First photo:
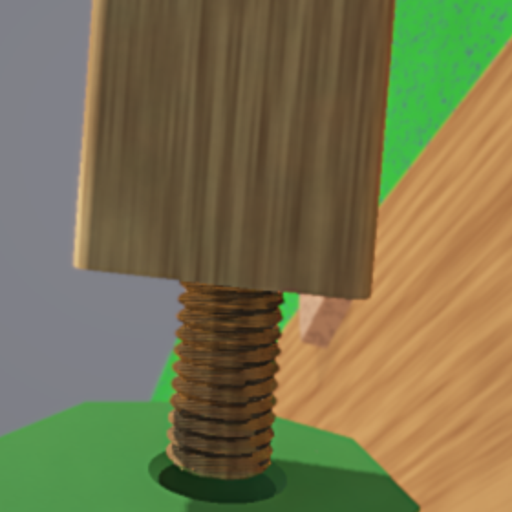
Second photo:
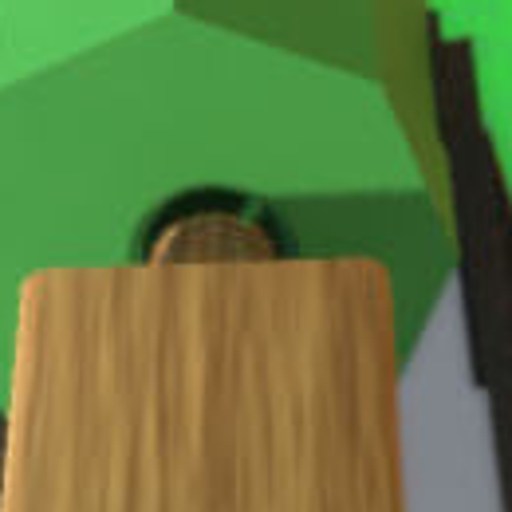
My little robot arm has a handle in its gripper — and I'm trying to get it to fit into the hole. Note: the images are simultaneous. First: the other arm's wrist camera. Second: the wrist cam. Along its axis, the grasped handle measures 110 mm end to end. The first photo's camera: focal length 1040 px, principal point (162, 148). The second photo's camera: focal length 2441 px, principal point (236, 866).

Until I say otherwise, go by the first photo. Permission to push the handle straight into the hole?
Yes. It's lined up and straight, so push it straight in.
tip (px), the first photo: (218, 458)
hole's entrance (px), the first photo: (217, 472)
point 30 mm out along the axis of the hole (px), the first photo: (242, 151)
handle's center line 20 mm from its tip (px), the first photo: (235, 246)
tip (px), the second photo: (214, 269)
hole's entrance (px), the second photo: (214, 260)
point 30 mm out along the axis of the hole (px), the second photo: (211, 501)
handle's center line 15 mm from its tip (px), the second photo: (213, 384)
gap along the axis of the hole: 1.3 mm
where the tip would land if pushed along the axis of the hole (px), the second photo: (214, 260)
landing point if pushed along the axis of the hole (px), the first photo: (217, 472)

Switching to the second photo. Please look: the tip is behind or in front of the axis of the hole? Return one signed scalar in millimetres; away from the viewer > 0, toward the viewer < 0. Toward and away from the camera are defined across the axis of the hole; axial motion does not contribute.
0.0
